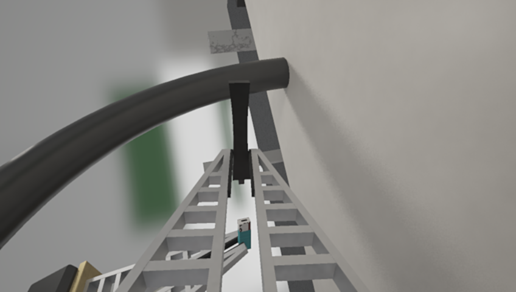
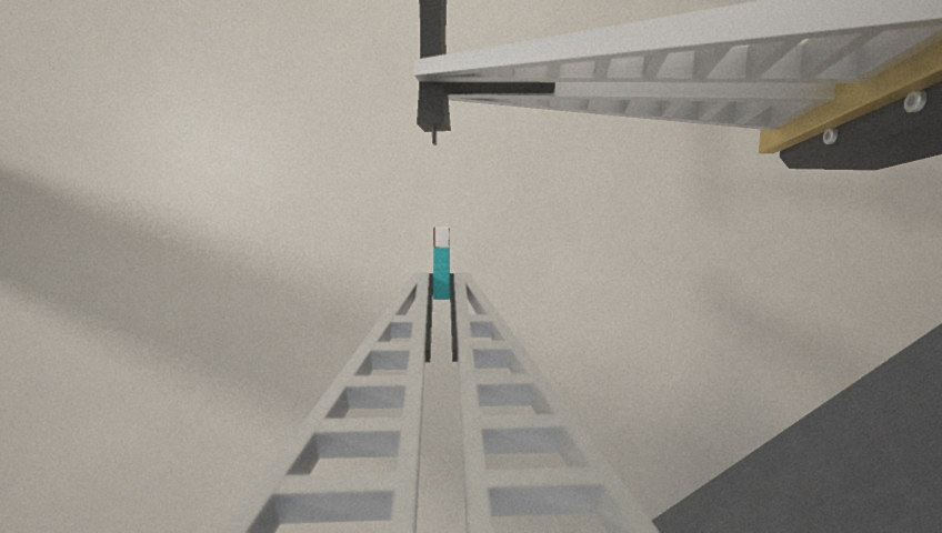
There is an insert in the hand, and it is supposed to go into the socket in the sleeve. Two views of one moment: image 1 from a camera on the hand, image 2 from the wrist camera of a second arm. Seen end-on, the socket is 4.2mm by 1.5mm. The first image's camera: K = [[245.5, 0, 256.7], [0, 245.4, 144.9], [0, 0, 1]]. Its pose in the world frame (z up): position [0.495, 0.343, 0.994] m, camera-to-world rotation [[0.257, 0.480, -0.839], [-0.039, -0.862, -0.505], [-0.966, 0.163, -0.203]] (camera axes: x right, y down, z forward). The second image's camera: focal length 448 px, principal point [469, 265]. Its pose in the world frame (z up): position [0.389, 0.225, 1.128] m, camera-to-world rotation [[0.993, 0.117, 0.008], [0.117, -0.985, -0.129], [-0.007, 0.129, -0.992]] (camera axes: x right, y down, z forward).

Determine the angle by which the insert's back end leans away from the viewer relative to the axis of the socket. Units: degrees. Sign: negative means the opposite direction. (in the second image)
0
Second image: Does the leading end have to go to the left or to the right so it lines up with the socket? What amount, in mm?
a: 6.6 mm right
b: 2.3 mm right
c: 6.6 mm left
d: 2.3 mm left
b
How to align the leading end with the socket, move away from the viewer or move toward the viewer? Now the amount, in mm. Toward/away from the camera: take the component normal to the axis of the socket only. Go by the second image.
Away, 0.6 mm
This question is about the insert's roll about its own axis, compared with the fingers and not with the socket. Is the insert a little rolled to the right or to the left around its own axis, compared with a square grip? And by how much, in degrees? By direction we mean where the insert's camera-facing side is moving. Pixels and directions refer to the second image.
Unclear from this view: probably between 9 deg left and 33 deg right. A closer look or another angle would help.
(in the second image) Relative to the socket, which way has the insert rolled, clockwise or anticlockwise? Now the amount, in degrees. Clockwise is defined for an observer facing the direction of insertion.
Unclear from this view: probably between 48 deg clockwise and 7 deg clockwise. A closer look or another angle would help.
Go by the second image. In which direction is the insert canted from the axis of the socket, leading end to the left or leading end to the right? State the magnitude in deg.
Right, 1 deg
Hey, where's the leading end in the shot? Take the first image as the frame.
[241, 183]
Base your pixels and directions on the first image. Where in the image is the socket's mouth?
[244, 220]
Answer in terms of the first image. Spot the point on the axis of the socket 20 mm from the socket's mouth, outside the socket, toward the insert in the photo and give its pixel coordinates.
[243, 195]
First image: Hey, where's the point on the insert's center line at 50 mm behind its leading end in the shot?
[239, 106]
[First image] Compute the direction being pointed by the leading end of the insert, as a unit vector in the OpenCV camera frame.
[0.00, 0.92, 0.38]
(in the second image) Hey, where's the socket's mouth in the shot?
[441, 227]
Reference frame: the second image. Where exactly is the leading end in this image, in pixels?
[434, 144]
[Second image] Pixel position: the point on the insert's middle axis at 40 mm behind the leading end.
[433, 19]
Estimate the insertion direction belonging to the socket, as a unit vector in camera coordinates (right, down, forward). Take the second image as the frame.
[0.00, 1.00, 0.05]
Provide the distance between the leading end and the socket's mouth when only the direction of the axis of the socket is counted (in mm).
27.2 mm
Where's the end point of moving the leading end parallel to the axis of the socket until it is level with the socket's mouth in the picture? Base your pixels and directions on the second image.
[434, 227]
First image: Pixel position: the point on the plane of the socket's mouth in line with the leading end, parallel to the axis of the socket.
[242, 218]
